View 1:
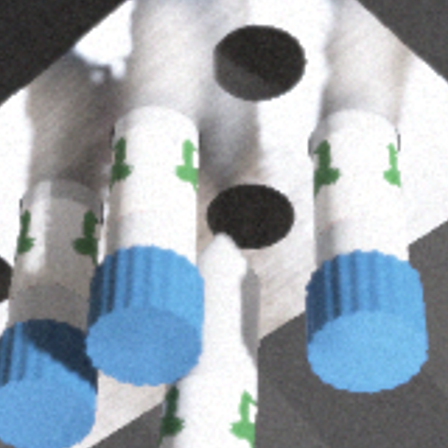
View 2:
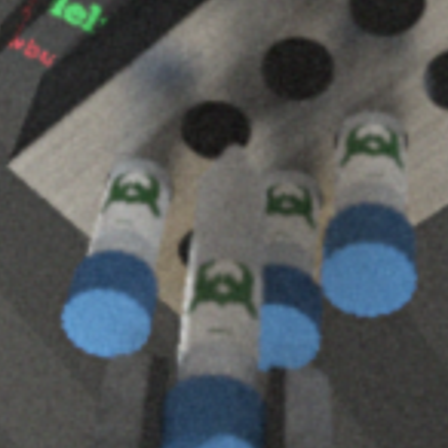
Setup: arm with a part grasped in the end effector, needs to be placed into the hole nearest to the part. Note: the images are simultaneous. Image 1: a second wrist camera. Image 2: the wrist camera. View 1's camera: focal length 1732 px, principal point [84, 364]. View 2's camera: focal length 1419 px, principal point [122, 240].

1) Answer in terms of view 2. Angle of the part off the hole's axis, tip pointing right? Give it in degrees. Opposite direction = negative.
-3

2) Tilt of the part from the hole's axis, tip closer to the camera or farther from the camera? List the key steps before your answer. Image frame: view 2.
Tip at [235, 151]
30 mm back along its center line: [222, 314]
If it were straight, that would be at [212, 297]
The difference has a component of 16.7 px farther from the camera
At about 6.79 px/mm, that's 16.7 / 6.79 = 2.5 mm
Its tail end leans asin(2.5 / 30) = 5° that way, so its tip points closer to the camera
Final answer: Closer
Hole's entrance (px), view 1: [250, 217]
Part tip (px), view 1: [222, 241]
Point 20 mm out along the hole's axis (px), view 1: [250, 353]
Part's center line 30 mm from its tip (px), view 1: [206, 442]
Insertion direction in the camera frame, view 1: [0.07, -0.73, 0.68]
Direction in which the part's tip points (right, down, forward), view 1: [0.11, -0.67, 0.74]
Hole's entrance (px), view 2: [215, 130]
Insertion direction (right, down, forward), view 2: [0.15, -0.60, 0.79]
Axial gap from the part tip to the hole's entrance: 4.2 mm
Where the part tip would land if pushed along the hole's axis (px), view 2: [238, 134]
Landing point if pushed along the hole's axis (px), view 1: [222, 214]

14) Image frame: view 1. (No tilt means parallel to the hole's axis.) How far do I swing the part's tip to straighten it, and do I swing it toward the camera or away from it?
5°, toward the camera

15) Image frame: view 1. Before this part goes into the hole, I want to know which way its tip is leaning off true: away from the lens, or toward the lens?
Away from the lens
